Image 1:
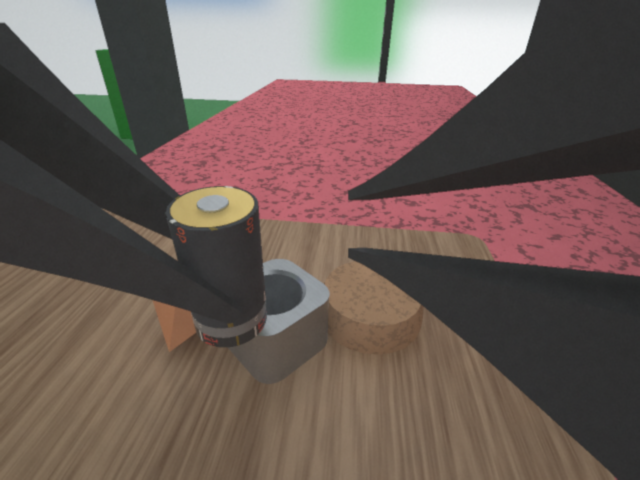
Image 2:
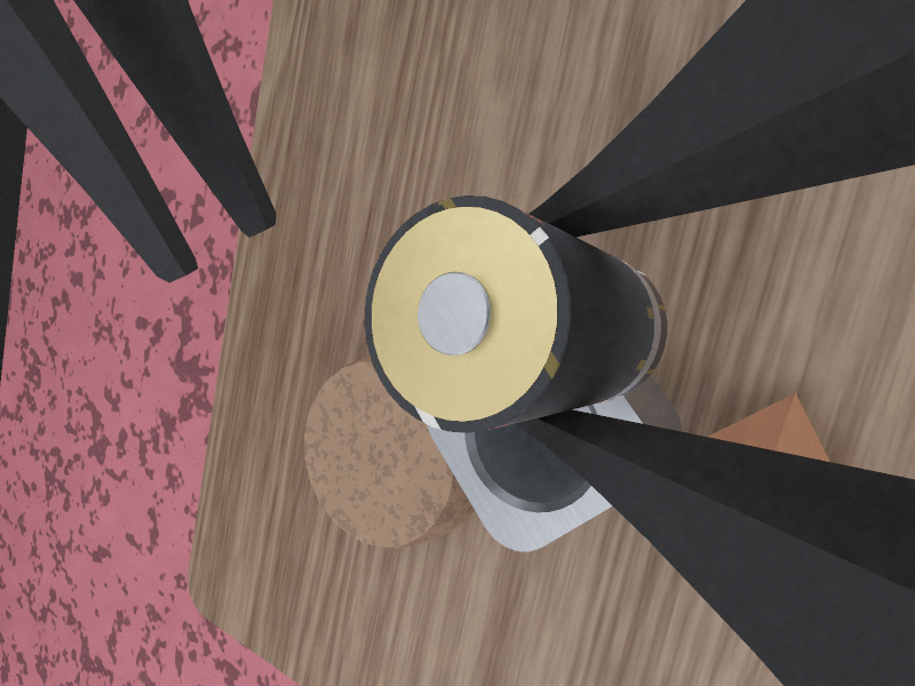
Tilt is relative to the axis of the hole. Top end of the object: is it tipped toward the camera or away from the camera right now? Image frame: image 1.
toward
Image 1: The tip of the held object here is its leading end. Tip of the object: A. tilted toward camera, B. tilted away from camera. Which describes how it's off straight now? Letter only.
B
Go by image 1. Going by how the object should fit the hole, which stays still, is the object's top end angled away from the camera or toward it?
The top end is angled 2.5 degrees toward the camera.
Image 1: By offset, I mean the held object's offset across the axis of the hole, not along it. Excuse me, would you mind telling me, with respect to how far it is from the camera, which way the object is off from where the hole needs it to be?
Too near the camera
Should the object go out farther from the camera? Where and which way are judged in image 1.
Yes
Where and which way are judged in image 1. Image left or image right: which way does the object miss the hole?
Image left
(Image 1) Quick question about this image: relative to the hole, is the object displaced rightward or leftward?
It's displaced leftward.
